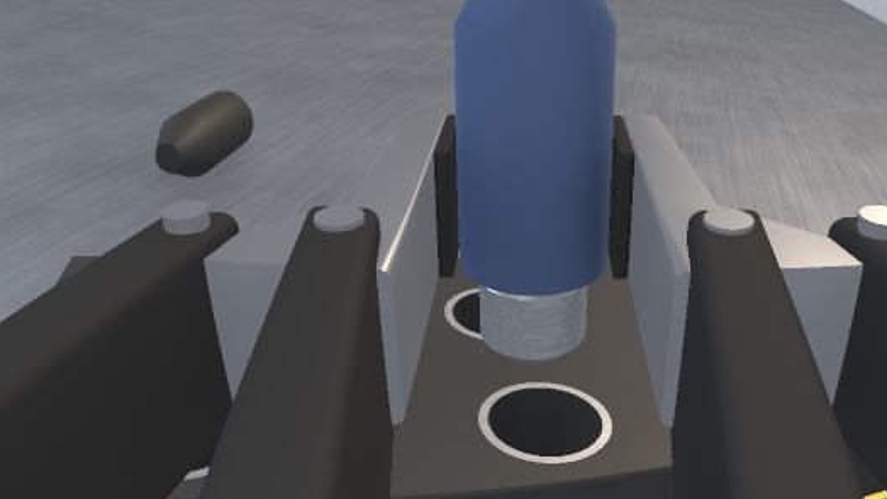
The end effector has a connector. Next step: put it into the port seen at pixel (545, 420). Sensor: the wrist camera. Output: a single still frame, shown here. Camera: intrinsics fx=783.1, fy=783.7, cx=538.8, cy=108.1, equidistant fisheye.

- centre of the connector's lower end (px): (532, 342)
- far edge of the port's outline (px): (548, 388)
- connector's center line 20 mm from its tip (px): (533, 220)
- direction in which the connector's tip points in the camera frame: [-0.01, 0.96, 0.29]
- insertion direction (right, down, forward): [-0.08, 0.96, 0.26]
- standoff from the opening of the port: 6 mm
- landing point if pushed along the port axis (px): (529, 374)
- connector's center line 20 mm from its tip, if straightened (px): (544, 218)
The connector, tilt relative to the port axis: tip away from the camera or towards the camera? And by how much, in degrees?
2 degrees away
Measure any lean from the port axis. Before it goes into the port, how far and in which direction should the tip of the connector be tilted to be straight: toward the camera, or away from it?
2° toward the camera
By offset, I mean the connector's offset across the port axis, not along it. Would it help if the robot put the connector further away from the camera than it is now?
No
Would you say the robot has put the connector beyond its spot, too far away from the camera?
Yes
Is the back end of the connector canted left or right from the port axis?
left
